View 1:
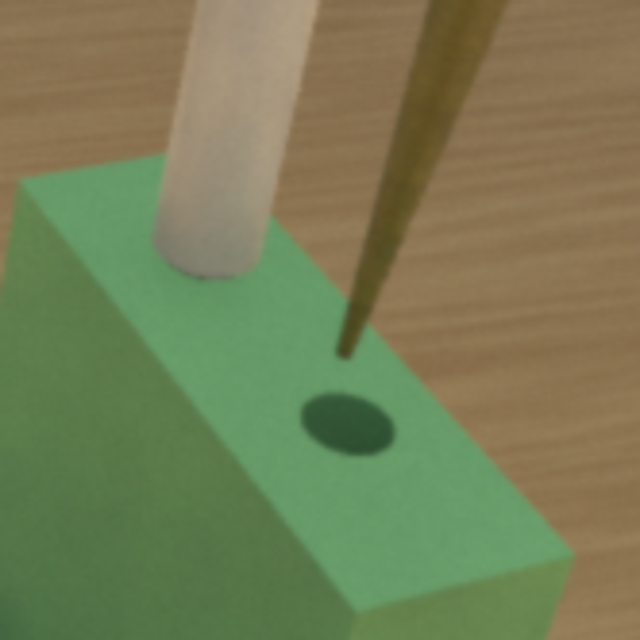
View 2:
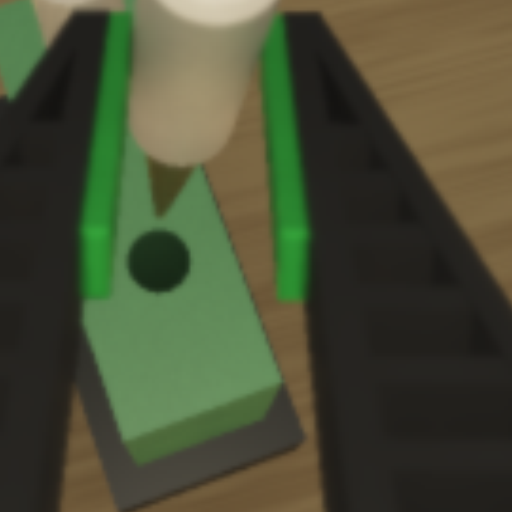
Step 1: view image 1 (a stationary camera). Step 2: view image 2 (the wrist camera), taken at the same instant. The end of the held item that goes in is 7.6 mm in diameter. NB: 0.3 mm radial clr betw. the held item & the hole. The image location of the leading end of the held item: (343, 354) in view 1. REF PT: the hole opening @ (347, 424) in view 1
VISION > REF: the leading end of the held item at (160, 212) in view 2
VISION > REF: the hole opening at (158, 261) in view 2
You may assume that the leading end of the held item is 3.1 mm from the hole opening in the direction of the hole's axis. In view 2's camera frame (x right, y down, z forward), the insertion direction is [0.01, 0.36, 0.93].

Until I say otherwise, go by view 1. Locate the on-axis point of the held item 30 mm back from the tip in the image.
(443, 70)

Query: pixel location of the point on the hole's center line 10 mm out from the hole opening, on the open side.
(372, 331)

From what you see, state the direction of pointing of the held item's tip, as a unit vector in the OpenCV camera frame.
[-0.17, 0.81, 0.56]

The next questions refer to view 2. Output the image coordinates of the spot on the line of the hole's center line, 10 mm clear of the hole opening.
(157, 245)

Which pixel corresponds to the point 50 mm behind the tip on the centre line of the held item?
(180, 119)

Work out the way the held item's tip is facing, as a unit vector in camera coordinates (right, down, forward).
[-0.05, 0.32, 0.95]

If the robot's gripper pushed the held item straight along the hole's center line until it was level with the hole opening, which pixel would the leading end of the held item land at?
(160, 218)

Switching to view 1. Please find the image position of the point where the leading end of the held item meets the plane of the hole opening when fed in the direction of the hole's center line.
(336, 381)

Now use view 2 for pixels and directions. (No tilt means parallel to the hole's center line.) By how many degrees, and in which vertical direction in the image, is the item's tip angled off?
2° up

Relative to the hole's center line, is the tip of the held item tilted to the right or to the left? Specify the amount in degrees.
Left, 3°

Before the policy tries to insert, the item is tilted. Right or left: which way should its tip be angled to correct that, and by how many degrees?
Right, 3 degrees

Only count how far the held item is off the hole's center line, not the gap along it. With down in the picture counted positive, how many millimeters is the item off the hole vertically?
-6 mm

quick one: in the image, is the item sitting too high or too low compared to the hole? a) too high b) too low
a
